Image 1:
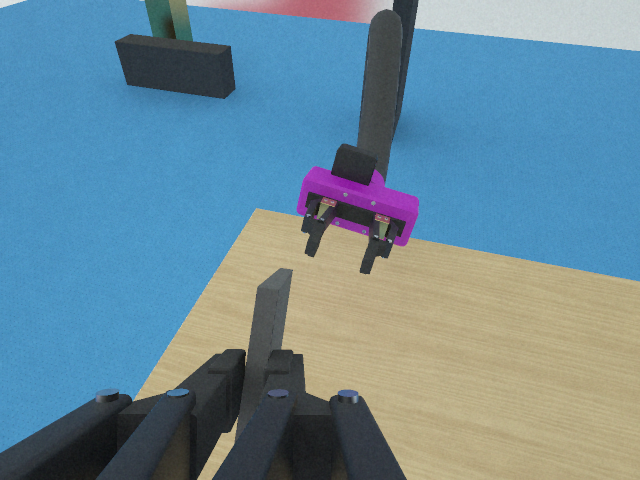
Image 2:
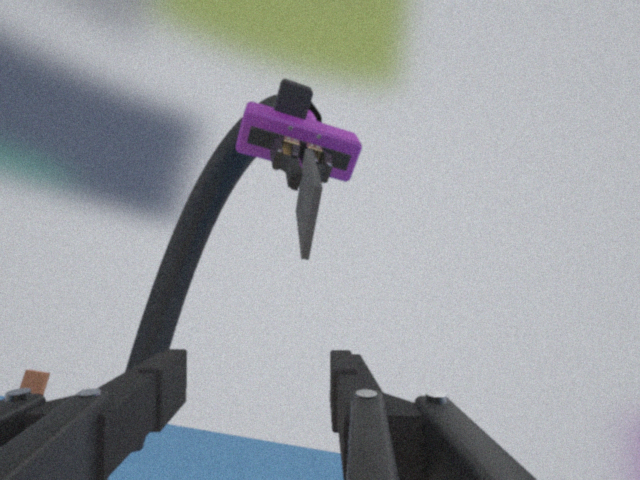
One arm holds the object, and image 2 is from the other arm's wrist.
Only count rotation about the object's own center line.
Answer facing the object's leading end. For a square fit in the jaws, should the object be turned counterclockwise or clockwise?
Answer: clockwise

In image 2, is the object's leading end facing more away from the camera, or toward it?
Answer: toward
